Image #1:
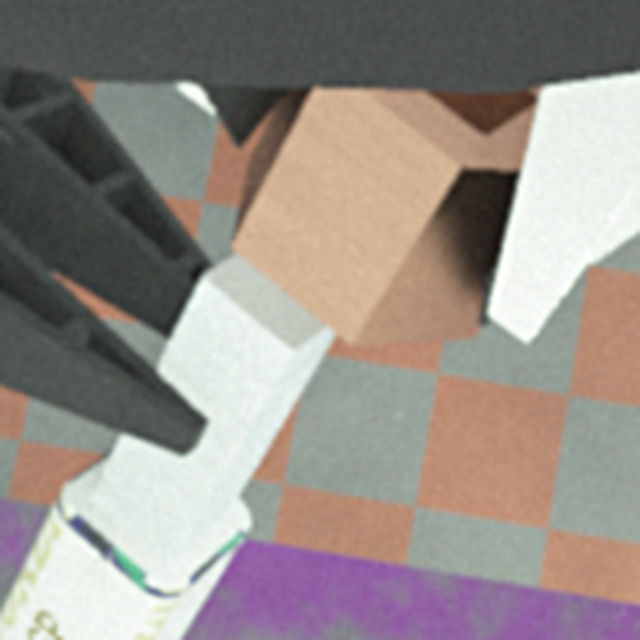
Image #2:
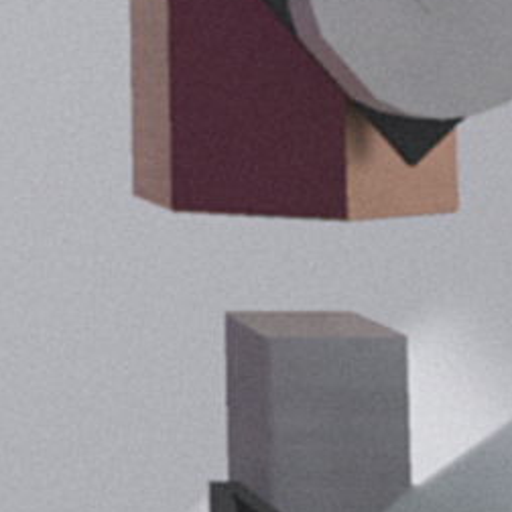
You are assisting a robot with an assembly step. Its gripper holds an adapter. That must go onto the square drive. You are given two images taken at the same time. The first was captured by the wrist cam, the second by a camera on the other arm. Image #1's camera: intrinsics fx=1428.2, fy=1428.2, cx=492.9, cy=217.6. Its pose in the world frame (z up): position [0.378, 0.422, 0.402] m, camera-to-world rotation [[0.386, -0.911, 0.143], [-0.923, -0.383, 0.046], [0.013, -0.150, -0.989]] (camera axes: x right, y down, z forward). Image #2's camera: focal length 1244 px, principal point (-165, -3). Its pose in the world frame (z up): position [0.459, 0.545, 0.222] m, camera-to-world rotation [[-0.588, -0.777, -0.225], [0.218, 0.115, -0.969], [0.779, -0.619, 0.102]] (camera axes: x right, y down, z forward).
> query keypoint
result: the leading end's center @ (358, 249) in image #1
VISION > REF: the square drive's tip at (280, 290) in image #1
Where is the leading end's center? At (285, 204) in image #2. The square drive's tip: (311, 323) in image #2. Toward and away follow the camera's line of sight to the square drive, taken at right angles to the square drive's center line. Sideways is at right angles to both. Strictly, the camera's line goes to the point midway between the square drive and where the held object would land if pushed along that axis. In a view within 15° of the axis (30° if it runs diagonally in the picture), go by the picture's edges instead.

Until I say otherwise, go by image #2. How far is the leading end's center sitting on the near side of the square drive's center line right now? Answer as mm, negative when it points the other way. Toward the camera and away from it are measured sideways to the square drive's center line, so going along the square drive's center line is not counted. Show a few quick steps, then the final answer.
Image #2: leading end at (285, 204), square drive at (311, 323)
Image #1: leading end at (358, 249), square drive at (280, 290)
Let g be the gap along the axis, d the offset away from image #2's camera, and s the offset to the right in image #2
s ≈ -2.1 mm
In image #2 it looks 11.0 mm out along the axis: 0.98 g + 0.18 d = 11.0
In image #1 it looks 4.9 mm across the axis (right is positive): 0.8 d - 0.6 s = 4.9
Solving: g = 10.4 mm, d = 4.6 mm
Answer: -4.6
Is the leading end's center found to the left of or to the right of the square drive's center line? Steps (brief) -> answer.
Leading end at (285, 204), square drive at (311, 323)
Gap along the axis ≈ 10.4 mm
Pushed straight on, it lands at (287, 313)
Its miss has a component of 23.5 px left
Scale that way ≈ 11.33 px/mm
Offset = 23.5 / 11.33 = 2.1 mm
Answer: left
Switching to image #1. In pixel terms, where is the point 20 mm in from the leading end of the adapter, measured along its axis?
(445, 102)
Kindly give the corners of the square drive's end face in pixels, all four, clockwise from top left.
(200, 276), (268, 234), (355, 304), (293, 352)
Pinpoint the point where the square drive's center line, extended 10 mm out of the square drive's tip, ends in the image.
(317, 223)
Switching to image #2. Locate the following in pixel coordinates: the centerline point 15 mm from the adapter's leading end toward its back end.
(281, 49)
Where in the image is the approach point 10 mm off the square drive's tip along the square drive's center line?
(308, 214)
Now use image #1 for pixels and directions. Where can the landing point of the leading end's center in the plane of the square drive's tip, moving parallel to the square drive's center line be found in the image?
(317, 318)
